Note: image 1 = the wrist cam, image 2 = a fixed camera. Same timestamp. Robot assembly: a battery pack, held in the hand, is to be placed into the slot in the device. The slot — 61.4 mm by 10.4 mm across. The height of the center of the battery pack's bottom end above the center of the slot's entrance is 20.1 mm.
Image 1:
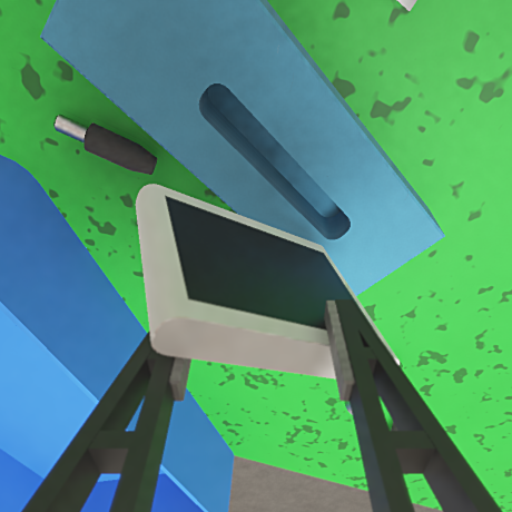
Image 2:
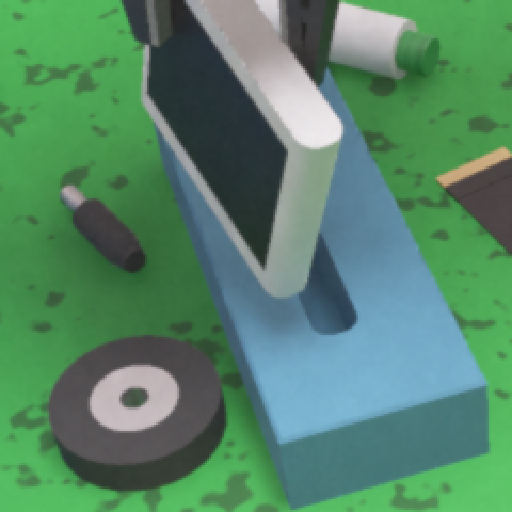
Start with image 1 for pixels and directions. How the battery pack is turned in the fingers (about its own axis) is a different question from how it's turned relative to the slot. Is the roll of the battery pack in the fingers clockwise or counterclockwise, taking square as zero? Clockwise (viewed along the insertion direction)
clockwise
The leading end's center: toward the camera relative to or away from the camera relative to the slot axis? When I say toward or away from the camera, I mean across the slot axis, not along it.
away
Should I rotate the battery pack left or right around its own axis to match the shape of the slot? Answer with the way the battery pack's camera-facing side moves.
right
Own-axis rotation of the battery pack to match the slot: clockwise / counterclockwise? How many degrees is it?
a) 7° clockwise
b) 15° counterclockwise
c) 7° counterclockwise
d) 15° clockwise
d
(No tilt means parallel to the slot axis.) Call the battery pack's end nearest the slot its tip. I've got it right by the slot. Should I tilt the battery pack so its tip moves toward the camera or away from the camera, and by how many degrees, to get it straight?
Tip away from the camera, 2°
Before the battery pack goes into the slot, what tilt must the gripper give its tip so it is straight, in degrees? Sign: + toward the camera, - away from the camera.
-2°
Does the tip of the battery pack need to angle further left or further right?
Further right
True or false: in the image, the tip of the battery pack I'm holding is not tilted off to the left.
False
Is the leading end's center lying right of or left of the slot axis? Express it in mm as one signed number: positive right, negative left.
-10
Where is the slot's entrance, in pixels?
(281, 171)
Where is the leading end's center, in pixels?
(241, 232)
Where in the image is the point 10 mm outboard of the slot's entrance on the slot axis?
(281, 184)
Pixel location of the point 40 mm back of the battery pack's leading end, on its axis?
(284, 328)
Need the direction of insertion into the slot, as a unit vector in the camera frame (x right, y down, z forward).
[0.05, -0.68, 0.73]
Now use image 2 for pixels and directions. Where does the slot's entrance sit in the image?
(300, 243)
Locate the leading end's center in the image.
(222, 187)
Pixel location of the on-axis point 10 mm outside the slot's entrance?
(295, 208)
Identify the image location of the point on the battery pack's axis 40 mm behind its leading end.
(240, 58)
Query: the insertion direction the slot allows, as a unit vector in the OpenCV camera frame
[0.08, 0.61, 0.79]
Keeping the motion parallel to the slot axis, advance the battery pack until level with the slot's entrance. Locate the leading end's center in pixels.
(235, 257)
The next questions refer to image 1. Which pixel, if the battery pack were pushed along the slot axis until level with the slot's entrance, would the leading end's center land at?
(246, 202)
